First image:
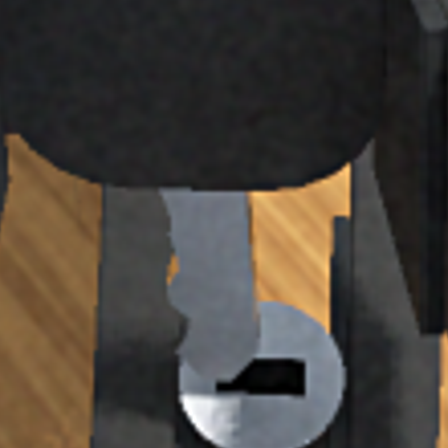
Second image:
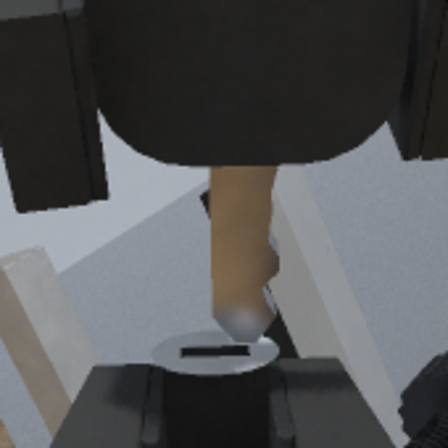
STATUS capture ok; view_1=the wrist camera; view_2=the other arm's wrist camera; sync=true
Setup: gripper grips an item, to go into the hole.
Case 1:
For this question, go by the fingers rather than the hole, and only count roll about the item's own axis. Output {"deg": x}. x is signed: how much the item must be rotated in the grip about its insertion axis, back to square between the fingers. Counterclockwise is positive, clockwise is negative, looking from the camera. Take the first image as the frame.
{"deg": 8}
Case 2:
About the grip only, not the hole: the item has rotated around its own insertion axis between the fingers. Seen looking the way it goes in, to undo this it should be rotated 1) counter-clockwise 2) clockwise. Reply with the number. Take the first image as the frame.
1
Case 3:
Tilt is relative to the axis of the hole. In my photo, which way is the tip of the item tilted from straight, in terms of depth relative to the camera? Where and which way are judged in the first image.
Toward the camera
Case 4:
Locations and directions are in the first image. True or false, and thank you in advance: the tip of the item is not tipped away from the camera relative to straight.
True
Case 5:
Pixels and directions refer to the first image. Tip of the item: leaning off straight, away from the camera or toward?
Toward
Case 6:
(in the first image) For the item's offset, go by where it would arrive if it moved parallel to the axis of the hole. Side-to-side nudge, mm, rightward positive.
3 mm
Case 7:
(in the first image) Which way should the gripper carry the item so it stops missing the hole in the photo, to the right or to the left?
It should carry it to the right.
